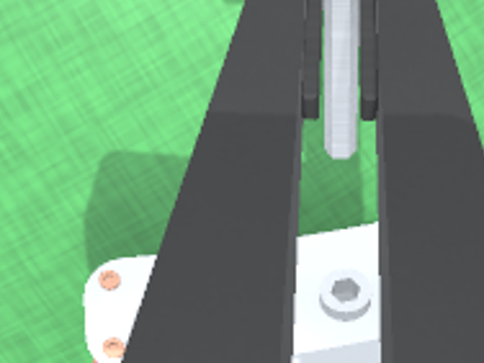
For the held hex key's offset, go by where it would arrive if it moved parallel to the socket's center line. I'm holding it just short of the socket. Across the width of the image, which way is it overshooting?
To the left.
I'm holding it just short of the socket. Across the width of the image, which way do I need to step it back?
To the right.
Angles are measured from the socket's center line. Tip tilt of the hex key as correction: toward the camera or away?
As correction, the tip should be tilted 11° away from the camera.
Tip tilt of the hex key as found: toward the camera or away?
As found, the tip is tilted 11° toward the camera.
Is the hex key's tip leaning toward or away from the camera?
It's leaning toward the camera.
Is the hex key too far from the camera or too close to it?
Too far from the camera, by 8.8 mm.
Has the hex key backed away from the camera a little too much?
Yes
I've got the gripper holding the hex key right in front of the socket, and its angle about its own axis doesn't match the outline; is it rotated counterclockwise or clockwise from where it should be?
It's rotated 13° clockwise from where it should be.
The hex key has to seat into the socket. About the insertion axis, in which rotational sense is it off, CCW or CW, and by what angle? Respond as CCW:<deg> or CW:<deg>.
CW:13
